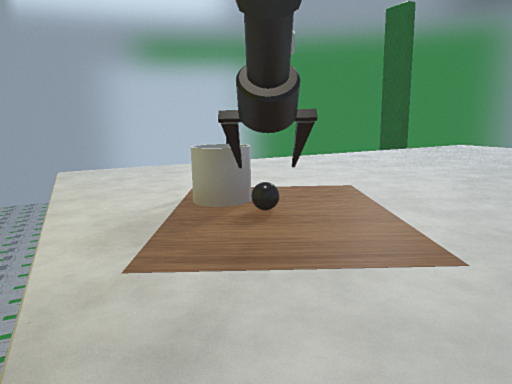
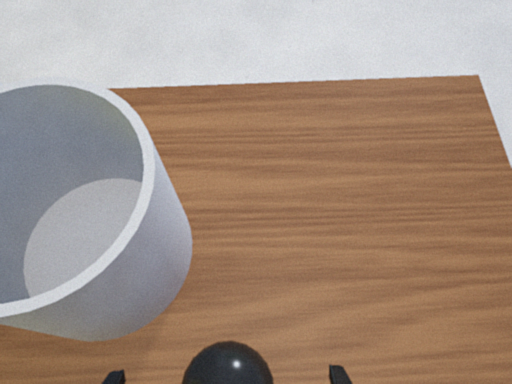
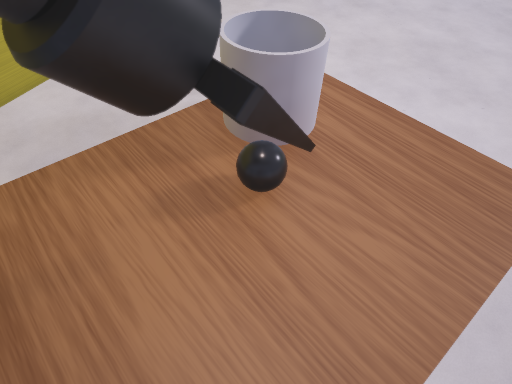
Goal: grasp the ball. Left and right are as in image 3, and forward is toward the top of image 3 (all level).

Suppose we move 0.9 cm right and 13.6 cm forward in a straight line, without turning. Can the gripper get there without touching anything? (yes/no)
no
